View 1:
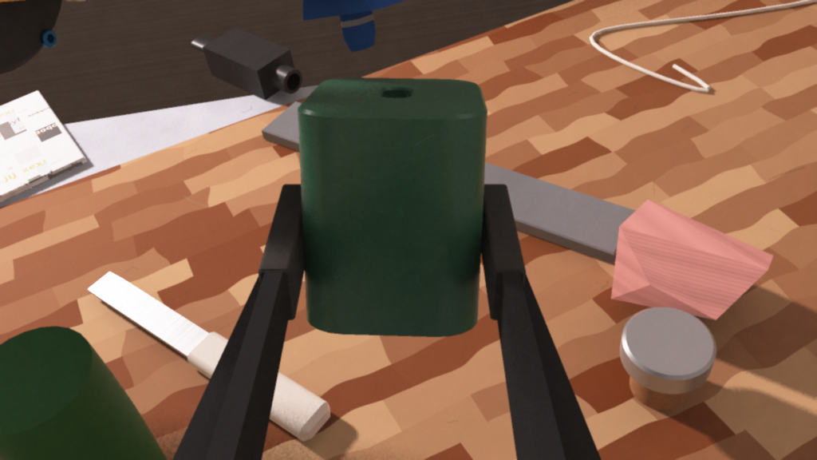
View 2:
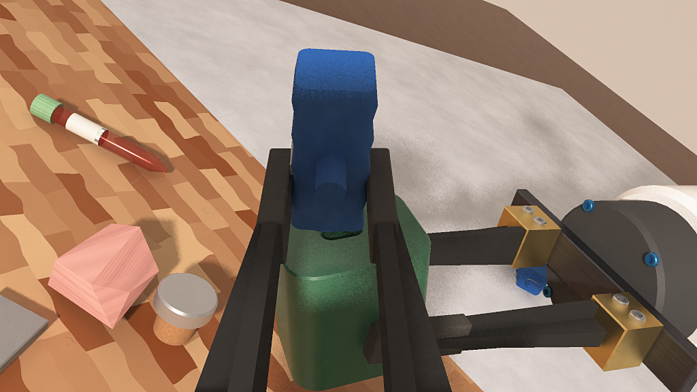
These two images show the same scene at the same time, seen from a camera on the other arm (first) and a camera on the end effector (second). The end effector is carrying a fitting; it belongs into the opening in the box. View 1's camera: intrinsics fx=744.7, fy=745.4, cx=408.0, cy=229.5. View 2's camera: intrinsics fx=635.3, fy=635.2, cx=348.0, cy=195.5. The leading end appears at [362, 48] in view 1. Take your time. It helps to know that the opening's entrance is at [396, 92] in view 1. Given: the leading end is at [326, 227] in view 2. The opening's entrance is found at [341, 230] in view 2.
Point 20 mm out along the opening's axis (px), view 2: [341, 172]
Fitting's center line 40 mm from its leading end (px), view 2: [334, 105]
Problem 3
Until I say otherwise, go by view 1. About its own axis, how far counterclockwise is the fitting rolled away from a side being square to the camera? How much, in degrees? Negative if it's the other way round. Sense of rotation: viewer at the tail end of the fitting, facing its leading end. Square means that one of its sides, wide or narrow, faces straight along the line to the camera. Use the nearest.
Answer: -24
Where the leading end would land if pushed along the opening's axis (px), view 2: [327, 251]
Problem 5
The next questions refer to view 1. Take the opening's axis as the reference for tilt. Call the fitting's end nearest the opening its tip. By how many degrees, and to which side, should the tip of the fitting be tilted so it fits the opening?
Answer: 10° to the left
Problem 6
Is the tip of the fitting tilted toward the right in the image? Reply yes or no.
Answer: yes
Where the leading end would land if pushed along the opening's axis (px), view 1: [362, 86]
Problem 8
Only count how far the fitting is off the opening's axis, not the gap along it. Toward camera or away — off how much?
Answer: 7.2 mm away from the camera.
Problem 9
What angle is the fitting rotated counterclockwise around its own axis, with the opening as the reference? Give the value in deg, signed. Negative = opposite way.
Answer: -17
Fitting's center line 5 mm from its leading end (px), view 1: [358, 24]
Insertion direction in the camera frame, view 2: [0.00, 0.83, 0.56]
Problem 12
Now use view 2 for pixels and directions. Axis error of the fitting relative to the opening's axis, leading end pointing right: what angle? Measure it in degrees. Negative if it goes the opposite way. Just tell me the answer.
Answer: -3
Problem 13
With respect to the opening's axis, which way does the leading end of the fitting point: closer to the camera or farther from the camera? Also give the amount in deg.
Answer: Farther, 9 degrees
